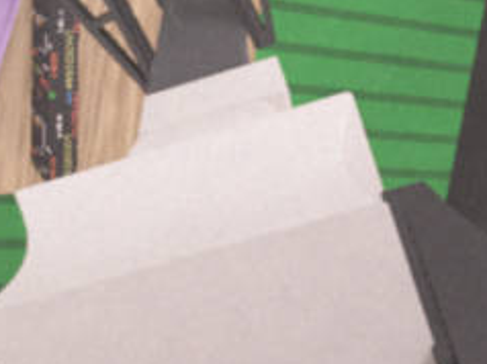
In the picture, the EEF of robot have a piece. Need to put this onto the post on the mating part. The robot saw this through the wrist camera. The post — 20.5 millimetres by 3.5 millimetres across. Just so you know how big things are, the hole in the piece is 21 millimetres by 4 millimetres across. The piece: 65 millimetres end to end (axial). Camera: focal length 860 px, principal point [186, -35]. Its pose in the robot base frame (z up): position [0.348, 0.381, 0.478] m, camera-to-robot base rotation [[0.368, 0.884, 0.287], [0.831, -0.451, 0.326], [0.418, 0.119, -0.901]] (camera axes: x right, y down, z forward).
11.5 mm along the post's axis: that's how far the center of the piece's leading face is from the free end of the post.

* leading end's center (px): [216, 94]
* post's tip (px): [198, 83]
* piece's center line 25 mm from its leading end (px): [216, 172]
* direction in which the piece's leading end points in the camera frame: [0.03, -0.32, 0.95]
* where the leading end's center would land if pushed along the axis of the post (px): [216, 67]
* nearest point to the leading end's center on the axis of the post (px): [196, 110]
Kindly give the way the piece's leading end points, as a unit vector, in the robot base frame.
[0.00, 0.48, -0.88]
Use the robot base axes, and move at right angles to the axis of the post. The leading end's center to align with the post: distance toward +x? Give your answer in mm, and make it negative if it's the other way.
1.7
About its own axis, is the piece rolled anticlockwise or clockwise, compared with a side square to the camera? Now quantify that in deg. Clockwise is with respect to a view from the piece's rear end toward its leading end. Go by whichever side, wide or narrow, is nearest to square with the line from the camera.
19° anticlockwise
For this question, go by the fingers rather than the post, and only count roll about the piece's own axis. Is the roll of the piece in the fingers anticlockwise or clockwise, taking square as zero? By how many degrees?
0°
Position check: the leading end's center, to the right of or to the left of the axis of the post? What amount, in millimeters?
3.4 mm right
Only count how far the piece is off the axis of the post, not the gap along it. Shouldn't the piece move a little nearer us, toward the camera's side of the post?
No
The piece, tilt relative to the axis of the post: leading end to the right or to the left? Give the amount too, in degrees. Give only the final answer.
1° left
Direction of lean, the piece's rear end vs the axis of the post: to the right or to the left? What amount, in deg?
1° right
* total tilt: 1°
